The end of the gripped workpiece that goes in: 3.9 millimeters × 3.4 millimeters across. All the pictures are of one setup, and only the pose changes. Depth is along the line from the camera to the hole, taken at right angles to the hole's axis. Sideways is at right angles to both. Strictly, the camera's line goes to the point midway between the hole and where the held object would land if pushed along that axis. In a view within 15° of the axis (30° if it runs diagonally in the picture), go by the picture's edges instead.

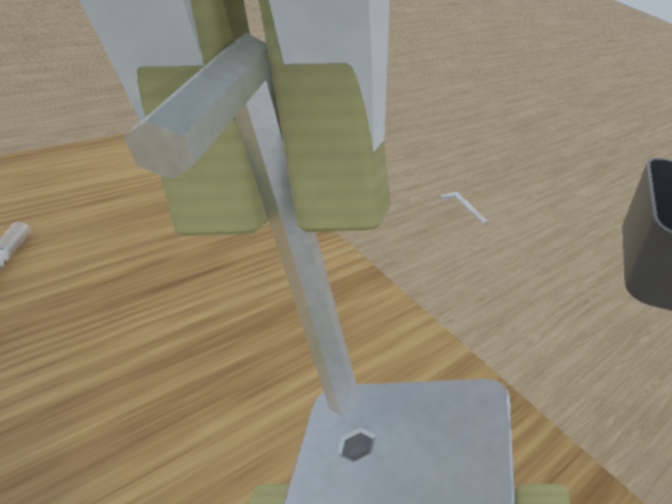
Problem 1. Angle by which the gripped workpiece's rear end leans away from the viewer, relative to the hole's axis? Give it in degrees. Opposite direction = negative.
0.0
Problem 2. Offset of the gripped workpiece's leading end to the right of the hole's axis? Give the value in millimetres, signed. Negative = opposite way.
0.0
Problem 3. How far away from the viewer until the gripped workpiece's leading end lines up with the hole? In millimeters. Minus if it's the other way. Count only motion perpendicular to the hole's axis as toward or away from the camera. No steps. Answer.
0.0
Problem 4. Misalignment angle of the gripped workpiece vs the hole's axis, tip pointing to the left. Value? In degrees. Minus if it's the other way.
0.0

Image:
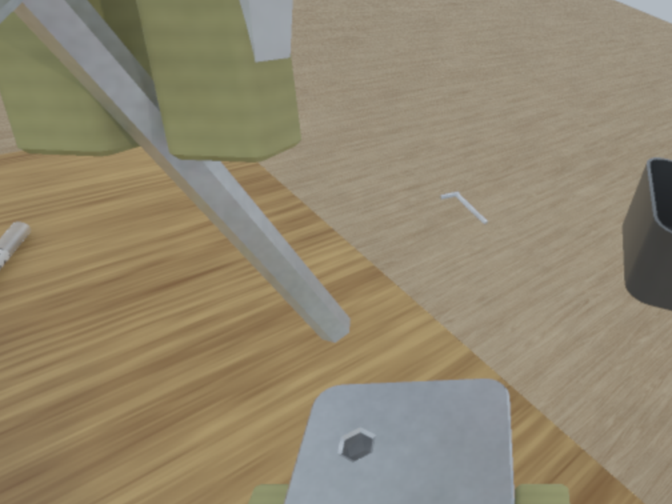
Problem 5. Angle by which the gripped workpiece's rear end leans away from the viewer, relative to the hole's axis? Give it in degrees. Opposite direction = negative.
-5.9
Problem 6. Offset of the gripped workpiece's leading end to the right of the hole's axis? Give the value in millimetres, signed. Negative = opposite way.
1.5
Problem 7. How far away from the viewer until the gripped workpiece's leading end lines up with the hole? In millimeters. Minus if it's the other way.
-1.6
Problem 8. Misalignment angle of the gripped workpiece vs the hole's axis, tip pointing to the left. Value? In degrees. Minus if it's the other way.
-17.0

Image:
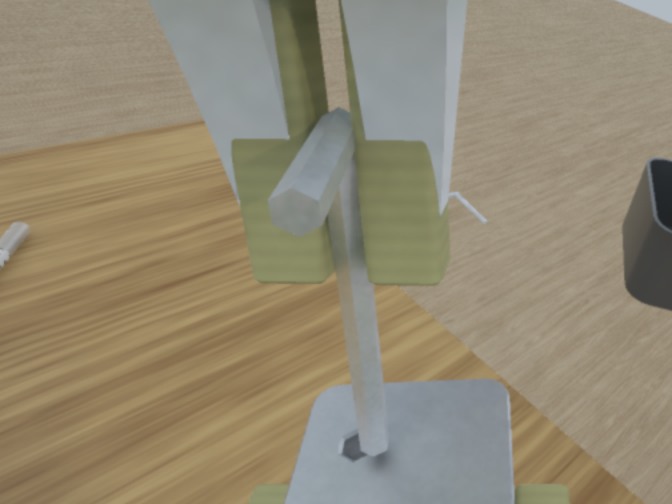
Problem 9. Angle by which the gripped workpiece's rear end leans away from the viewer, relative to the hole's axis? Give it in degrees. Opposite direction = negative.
3.0
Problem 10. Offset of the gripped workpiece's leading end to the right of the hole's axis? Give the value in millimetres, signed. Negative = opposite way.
2.2
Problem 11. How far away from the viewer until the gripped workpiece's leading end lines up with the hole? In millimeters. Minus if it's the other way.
2.5
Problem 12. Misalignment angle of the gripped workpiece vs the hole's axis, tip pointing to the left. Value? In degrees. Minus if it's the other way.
4.9
